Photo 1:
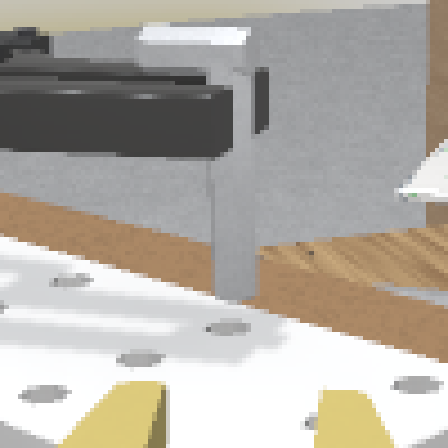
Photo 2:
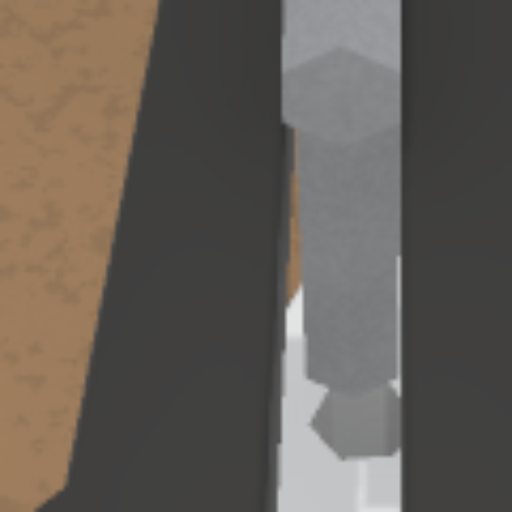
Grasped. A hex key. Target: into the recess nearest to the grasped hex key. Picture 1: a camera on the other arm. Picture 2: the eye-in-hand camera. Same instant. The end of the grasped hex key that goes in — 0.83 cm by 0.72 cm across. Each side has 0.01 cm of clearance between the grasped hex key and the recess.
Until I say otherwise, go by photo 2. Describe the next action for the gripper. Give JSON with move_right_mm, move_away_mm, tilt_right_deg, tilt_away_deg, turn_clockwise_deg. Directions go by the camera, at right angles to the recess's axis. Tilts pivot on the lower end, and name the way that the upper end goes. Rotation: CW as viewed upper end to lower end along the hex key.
{"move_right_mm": 0.7, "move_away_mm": -1.3, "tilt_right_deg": 0, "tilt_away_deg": 0, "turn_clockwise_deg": 23}
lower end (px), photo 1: (235, 295)
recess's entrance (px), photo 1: (228, 327)
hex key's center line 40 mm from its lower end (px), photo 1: (228, 63)
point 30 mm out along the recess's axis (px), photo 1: (222, 156)
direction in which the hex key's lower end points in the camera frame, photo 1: [0.01, 0.92, 0.38]
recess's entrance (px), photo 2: (363, 419)
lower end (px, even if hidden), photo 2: (353, 361)
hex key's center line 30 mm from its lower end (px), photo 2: (347, 76)
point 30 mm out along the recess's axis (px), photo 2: (359, 147)
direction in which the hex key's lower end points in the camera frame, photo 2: [0.00, 0.75, 0.66]
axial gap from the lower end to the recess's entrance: 6 mm
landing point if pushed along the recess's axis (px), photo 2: (353, 407)
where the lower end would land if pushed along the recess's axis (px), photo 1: (236, 327)
